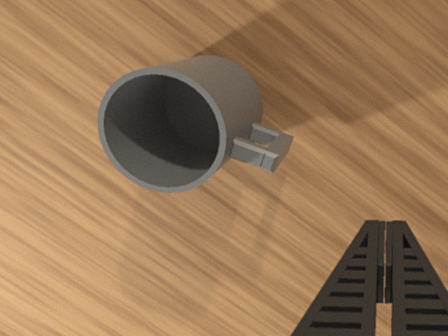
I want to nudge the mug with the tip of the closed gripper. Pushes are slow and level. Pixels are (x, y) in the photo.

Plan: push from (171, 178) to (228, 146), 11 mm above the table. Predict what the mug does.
It slides, and turns counterclockwise by about 25° (seen from above).
